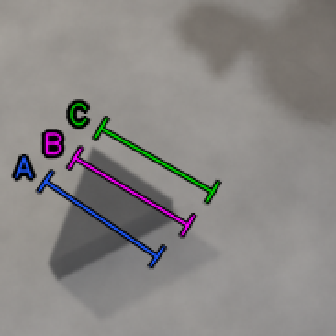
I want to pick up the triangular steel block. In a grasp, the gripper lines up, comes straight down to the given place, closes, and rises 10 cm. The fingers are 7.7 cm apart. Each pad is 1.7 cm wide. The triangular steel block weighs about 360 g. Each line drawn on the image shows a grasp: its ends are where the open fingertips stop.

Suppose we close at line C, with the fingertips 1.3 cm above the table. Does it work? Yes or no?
No
